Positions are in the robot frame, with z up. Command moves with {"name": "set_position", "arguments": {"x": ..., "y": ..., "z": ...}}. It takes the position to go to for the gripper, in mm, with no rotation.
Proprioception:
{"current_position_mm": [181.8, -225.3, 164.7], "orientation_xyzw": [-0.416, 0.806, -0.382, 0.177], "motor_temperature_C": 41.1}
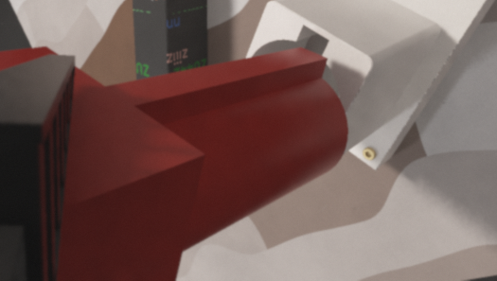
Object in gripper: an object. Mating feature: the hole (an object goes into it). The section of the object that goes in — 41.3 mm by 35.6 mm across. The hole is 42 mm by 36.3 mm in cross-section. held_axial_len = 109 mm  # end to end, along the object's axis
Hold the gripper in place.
{"name": "set_position", "arguments": {"x": 181.8, "y": -225.3, "z": 164.7}}
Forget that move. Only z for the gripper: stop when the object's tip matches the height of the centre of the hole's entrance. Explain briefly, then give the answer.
Now at [181.8, -225.3, 164.7]
Move by [0.0, 0.0, -10.8]
x: 181.8 + 0.0 = 181.8
y: -225.3 + 0.0 = -225.3
z: 164.7 - 10.8 = 153.9
So: {"name": "set_position", "arguments": {"x": 181.8, "y": -225.3, "z": 153.9}}
